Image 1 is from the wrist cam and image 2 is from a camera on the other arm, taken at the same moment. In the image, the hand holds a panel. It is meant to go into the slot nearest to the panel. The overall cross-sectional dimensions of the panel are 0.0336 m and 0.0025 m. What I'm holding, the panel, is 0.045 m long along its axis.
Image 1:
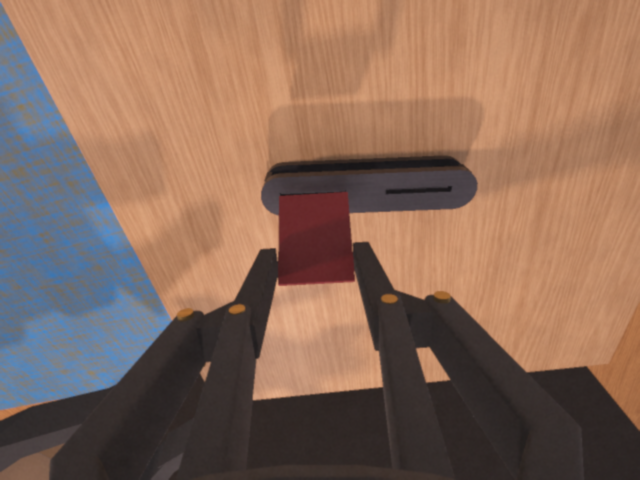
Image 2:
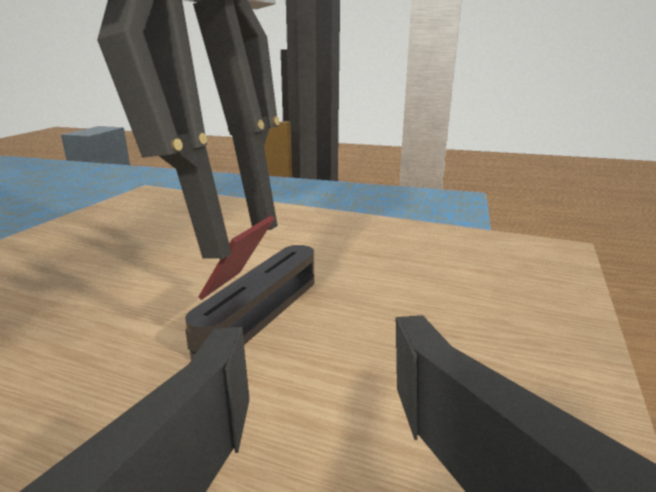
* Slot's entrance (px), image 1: (312, 194)
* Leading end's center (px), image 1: (313, 195)
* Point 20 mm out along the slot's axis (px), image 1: (312, 212)
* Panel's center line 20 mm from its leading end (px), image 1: (314, 231)
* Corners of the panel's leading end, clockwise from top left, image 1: (278, 195), (347, 191), (347, 194), (279, 198)
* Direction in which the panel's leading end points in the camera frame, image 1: [-0.04, -0.91, 0.41]
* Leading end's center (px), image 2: (220, 284)
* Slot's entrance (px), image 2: (226, 300)
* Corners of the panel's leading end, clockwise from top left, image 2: (197, 297), (236, 270), (240, 273), (201, 300)
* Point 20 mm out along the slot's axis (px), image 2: (222, 267)
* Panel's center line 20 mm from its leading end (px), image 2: (234, 260)
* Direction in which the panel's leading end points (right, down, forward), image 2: [-0.50, 0.66, 0.56]
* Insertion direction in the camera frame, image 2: [0.00, 0.92, 0.40]
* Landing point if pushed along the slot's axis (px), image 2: (221, 298)
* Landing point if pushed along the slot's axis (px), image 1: (313, 188)
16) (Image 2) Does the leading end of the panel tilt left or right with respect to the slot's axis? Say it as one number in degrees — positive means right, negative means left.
-25
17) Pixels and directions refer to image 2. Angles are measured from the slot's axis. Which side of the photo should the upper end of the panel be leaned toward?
The left.
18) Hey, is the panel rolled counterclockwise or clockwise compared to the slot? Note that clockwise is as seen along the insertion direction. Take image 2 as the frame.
Counterclockwise
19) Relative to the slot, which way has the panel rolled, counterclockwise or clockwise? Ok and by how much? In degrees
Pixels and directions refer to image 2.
2° counterclockwise
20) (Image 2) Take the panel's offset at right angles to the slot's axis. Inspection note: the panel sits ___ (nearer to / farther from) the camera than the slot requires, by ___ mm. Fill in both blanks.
Farther from, 2.6 mm
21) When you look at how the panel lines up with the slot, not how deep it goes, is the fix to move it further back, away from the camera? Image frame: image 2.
No
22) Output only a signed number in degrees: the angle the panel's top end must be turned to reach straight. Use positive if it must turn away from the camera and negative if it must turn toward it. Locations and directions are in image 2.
24
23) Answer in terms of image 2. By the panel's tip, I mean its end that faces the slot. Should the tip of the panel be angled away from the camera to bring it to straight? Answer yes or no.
no
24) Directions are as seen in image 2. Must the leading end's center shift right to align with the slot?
Yes
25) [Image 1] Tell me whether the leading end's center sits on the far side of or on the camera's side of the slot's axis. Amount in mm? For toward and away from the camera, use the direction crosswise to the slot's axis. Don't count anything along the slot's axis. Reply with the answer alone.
3.5 mm to the camera's side
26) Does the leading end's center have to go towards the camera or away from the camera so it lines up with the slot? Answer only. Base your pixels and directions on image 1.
Away
